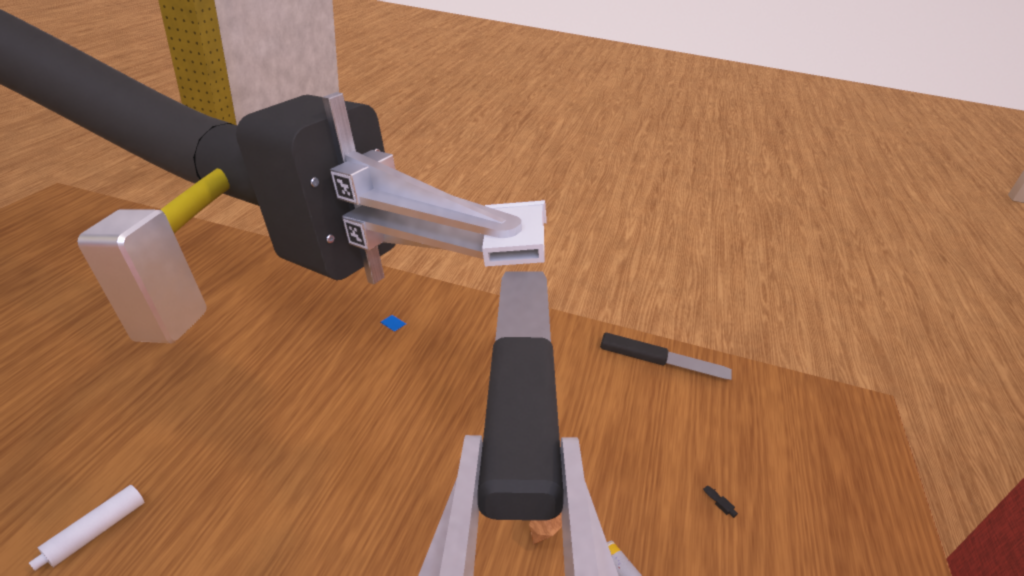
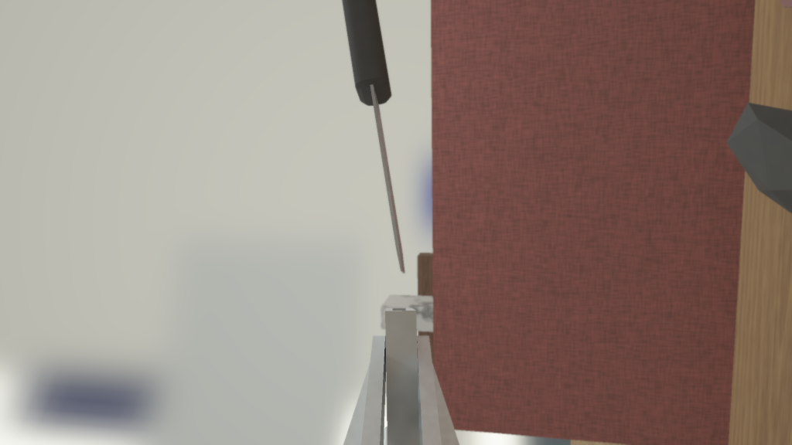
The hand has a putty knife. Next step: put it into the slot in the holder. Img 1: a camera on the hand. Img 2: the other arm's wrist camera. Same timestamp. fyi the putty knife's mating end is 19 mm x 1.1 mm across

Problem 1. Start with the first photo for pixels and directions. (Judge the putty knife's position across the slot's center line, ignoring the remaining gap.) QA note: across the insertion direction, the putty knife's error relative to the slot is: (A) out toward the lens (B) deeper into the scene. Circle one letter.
B
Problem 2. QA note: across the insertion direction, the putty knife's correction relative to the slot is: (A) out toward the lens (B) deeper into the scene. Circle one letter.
A
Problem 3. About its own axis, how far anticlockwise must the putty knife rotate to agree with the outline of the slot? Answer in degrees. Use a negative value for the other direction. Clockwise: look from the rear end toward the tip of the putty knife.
5
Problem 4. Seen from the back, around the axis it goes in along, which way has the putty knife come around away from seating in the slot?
Clockwise
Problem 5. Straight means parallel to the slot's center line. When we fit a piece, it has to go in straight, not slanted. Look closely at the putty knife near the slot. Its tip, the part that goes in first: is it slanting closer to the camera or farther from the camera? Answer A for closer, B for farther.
B
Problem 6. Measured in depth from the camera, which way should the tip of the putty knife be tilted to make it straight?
Toward the camera
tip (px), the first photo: (524, 271)
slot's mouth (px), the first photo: (513, 255)
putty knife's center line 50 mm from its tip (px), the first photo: (523, 327)
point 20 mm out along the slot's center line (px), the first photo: (512, 278)
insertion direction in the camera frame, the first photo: [0.03, -0.54, 0.84]
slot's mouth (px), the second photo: (399, 309)
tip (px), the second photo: (403, 272)
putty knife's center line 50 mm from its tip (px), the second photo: (381, 136)
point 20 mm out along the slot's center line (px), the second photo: (398, 249)
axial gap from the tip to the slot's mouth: 12.4 mm
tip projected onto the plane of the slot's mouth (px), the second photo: (403, 308)
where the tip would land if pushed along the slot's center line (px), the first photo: (524, 257)
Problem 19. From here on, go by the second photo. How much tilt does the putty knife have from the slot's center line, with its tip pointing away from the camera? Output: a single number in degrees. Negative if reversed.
-1
